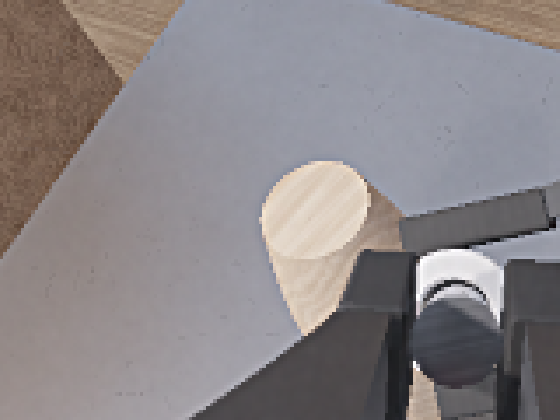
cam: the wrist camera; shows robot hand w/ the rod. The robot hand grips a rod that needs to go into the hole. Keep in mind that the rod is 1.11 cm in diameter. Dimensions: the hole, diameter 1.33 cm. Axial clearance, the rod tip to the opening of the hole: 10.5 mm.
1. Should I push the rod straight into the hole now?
Yes. It's lined up and straight, so push it straight in.
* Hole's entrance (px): (455, 315)
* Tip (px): (458, 317)
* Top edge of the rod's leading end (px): (458, 285)
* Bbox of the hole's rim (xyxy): [419, 279, 492, 351]
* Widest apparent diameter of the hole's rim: 73 px
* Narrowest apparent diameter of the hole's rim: 73 px
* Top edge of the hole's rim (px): (455, 278)
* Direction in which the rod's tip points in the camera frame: [0.04, -0.03, 1.00]
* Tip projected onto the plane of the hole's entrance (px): (458, 315)
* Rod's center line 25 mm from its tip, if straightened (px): (457, 322)
